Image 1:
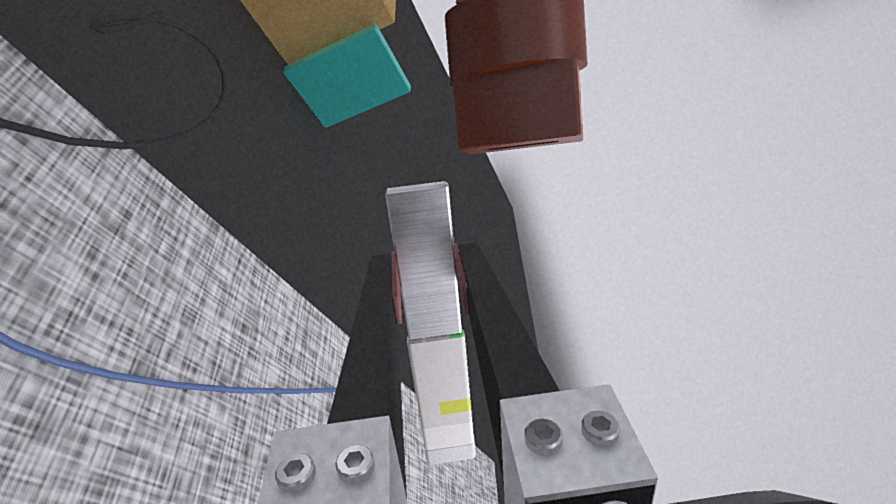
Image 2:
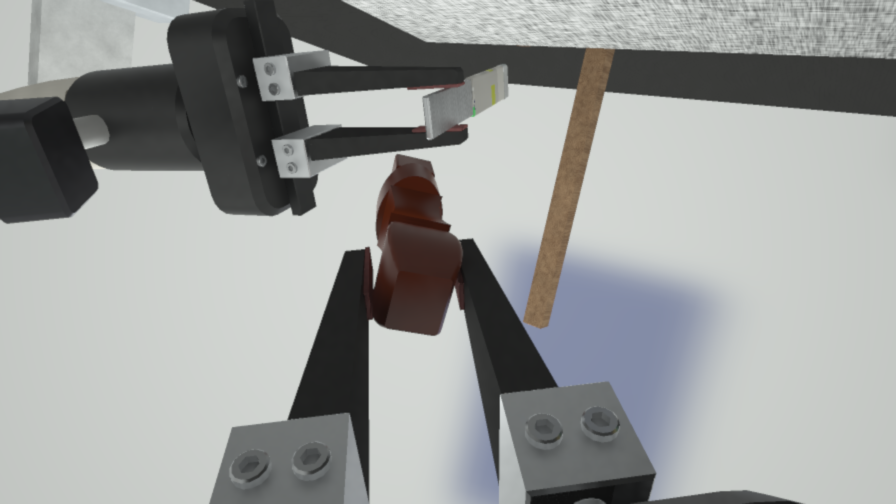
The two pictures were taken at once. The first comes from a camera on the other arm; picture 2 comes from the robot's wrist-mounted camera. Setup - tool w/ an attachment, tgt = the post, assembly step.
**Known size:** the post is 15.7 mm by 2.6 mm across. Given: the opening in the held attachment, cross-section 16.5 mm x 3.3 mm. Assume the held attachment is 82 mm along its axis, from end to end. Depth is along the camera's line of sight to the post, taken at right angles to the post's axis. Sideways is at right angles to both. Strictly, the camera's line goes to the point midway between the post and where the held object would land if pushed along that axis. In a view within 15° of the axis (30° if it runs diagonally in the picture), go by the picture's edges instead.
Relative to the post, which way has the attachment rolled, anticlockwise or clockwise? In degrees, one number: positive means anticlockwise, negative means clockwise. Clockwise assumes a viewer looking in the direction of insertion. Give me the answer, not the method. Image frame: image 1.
-21

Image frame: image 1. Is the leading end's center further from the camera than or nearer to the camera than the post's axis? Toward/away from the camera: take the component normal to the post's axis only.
Nearer

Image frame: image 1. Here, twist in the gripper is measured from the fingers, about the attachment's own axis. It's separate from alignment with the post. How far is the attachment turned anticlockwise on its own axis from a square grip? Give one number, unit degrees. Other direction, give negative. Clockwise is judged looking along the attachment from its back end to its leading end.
-18

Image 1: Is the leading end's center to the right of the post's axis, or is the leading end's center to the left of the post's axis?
Right

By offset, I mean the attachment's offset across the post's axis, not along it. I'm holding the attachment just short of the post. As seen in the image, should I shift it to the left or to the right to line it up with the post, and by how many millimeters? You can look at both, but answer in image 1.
To the left, 25.4 mm

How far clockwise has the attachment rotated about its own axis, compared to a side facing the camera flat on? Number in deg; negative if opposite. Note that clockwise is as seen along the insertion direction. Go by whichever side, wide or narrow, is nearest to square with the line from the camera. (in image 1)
+8

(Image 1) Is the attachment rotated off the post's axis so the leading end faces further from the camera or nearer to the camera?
Nearer

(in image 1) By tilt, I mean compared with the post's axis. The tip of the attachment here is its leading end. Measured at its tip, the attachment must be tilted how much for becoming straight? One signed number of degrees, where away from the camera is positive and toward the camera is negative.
+27°
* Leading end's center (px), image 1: (521, 145)
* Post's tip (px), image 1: (416, 185)
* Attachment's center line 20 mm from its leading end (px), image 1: (515, 54)
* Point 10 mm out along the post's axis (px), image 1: (411, 147)
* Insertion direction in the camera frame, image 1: [0.08, 0.84, 0.53]
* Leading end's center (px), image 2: (405, 191)
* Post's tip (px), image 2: (427, 118)
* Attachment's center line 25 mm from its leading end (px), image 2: (408, 215)
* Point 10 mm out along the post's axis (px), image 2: (415, 123)
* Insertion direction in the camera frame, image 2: [0.36, -0.41, 0.84]
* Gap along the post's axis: 10.0 mm
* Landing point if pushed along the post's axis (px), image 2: (416, 183)
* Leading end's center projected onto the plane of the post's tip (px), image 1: (522, 186)

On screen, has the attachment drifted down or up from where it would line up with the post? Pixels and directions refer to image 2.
Down

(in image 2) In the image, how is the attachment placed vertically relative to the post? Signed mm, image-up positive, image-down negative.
-18.7 mm
